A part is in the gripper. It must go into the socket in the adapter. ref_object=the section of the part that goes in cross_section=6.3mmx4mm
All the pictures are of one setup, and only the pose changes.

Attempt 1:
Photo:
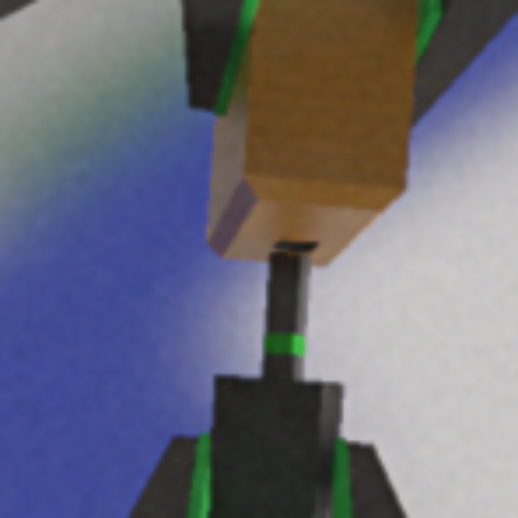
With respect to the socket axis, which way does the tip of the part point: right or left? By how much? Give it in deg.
0 degrees

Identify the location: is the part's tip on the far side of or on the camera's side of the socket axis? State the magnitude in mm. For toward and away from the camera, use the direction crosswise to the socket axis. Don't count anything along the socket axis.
3.2 mm to the far side

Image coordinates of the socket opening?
(295, 246)

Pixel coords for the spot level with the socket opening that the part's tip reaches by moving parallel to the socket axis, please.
(289, 251)

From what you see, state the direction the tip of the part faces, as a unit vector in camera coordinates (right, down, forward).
[0.07, -1.00, -0.04]

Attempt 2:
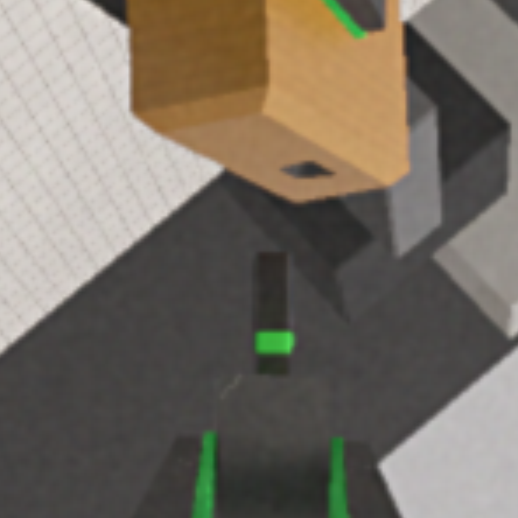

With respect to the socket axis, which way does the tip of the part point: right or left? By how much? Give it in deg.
3 degrees right

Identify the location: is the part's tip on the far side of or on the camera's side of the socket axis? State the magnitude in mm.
1.7 mm to the far side

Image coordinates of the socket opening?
(306, 171)

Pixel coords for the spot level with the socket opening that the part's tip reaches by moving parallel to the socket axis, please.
(269, 176)

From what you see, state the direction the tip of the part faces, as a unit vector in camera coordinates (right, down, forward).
[0.01, -1.00, 0.00]

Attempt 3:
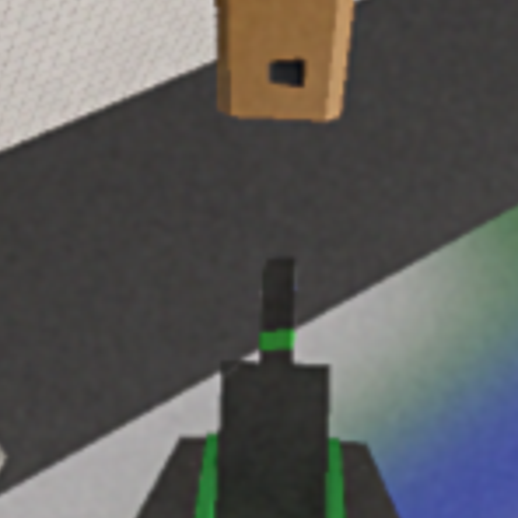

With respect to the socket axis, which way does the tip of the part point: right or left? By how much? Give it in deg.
1 degree left

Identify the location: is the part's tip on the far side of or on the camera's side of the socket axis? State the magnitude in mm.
1.1 mm to the camera's side

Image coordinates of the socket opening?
(286, 72)

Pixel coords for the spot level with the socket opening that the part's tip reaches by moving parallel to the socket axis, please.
(289, 68)

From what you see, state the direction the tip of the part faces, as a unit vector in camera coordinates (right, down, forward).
[0.04, -0.97, 0.26]

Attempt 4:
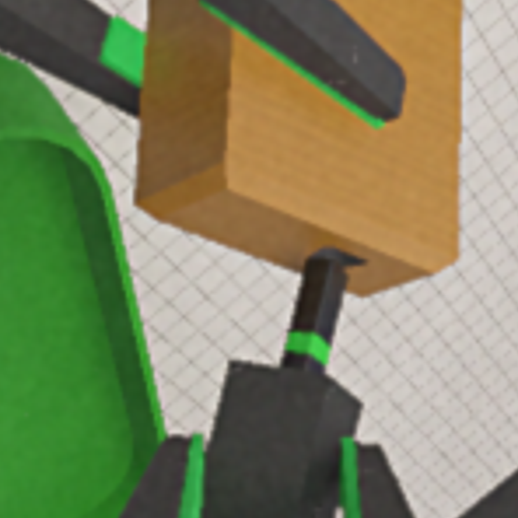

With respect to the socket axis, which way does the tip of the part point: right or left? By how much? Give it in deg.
12 degrees right

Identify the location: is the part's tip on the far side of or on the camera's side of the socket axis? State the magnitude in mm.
0.9 mm to the camera's side

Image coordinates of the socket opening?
(336, 258)

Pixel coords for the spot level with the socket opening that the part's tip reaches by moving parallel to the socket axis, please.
(327, 255)

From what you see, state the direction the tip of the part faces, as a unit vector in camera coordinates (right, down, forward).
[0.24, -0.96, 0.12]

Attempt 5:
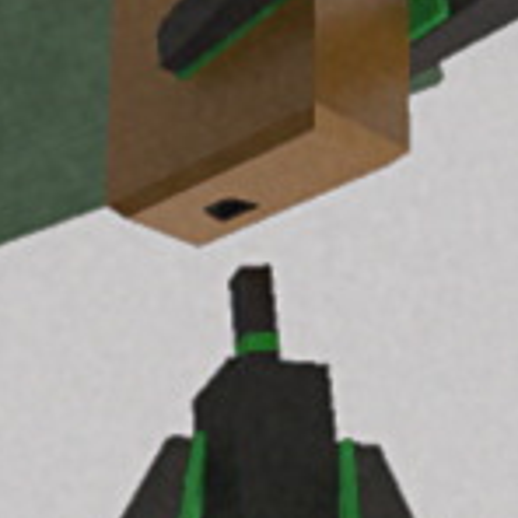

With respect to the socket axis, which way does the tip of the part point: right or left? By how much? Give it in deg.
5 degrees left

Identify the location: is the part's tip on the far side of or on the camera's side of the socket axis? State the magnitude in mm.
2.8 mm to the camera's side

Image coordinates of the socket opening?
(228, 208)

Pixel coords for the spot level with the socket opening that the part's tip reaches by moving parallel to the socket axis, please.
(249, 198)

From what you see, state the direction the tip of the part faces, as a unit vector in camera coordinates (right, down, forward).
[-0.09, -0.93, 0.35]

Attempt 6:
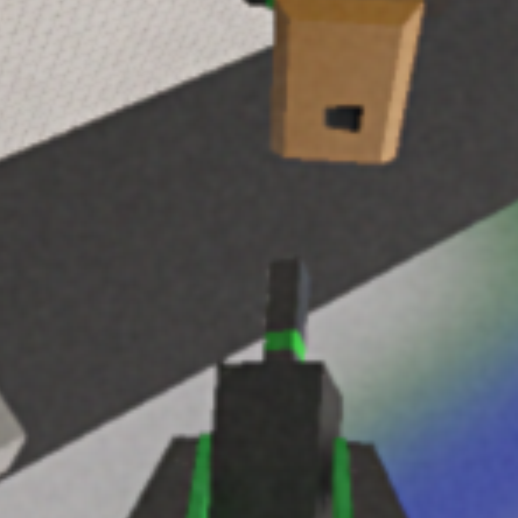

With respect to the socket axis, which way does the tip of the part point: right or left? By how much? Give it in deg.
0 degrees

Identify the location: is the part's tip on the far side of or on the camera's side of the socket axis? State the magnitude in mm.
0.3 mm to the camera's side

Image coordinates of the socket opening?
(343, 118)

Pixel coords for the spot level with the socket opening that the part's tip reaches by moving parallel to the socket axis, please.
(299, 114)

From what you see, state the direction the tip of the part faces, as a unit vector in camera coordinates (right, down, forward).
[0.07, -0.96, 0.28]

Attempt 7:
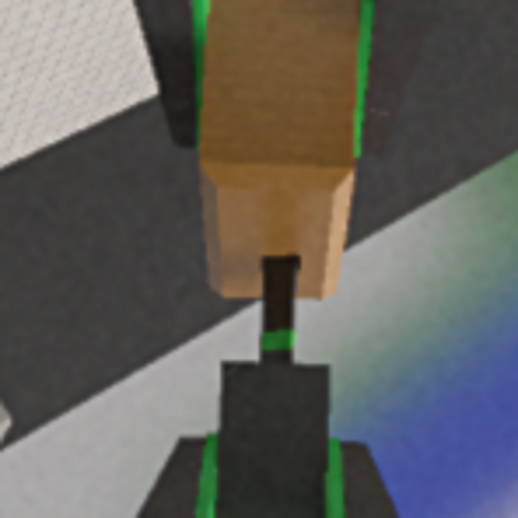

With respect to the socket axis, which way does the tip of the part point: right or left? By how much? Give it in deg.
0 degrees

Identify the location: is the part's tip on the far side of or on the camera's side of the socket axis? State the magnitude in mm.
0.0 mm

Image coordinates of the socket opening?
(280, 265)

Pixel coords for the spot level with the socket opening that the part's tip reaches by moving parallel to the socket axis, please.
(280, 265)

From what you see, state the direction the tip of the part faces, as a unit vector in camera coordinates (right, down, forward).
[0.04, -0.97, 0.26]

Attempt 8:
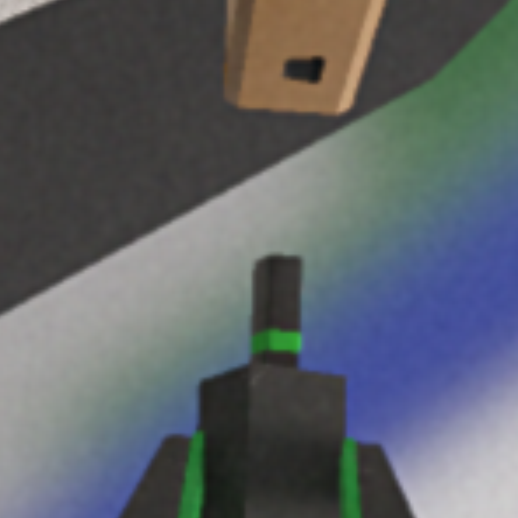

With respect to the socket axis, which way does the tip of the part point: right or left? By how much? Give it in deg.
0 degrees

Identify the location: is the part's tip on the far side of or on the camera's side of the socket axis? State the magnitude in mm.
2.3 mm to the far side

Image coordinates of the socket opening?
(303, 69)

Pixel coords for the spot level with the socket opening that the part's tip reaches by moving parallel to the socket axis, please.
(283, 77)

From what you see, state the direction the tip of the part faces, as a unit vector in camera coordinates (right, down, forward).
[0.04, -0.99, 0.15]
